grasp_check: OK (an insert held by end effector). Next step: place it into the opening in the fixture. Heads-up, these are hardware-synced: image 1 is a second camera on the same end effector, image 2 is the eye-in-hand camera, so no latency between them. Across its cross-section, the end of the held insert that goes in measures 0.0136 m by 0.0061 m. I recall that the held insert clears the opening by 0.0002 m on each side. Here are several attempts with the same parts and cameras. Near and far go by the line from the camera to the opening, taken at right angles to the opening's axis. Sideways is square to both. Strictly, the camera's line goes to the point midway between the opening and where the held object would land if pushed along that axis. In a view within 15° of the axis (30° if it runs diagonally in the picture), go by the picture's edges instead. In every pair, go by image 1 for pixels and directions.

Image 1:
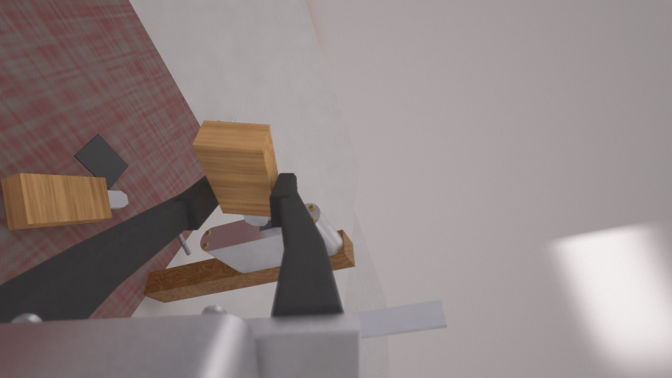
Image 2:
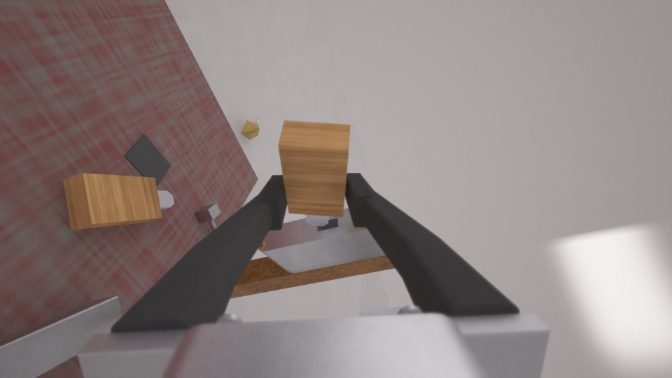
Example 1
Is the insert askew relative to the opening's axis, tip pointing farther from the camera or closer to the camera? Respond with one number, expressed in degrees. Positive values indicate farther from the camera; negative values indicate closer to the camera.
+14

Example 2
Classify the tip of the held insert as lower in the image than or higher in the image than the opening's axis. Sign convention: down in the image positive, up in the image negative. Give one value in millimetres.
+4

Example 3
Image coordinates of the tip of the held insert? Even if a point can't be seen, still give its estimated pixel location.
(259, 223)

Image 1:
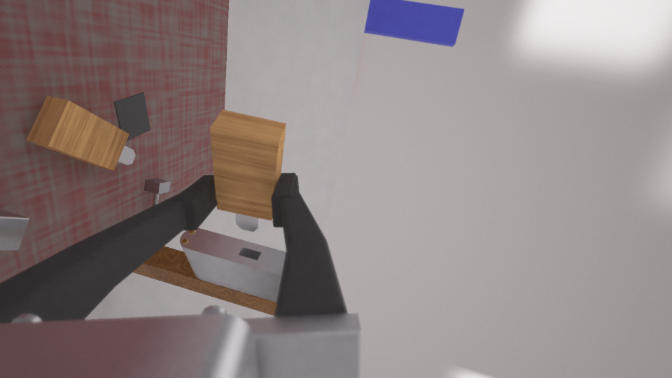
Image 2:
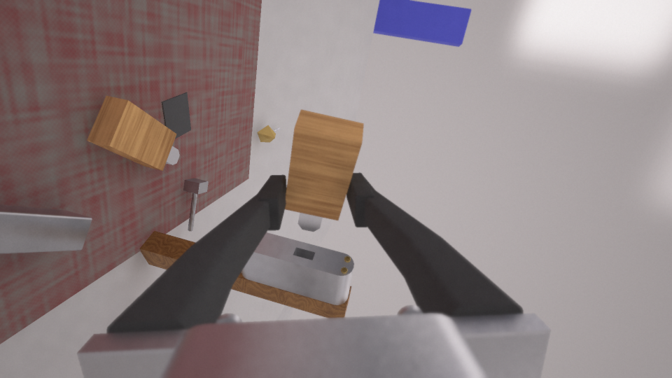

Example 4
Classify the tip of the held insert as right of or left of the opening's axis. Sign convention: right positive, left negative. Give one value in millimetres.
+2

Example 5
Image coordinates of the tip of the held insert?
(248, 228)

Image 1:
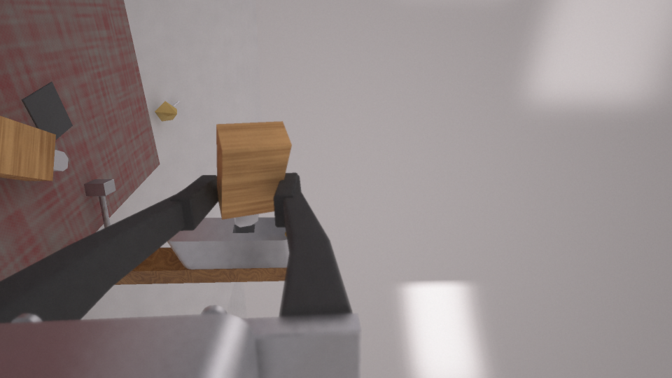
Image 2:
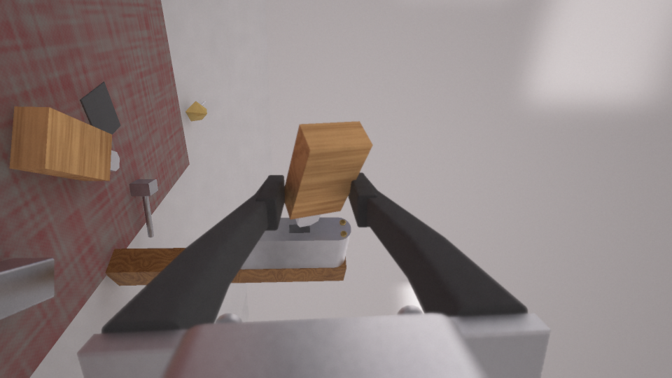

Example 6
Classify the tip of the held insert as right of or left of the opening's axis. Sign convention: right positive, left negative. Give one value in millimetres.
+1

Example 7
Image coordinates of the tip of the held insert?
(245, 224)
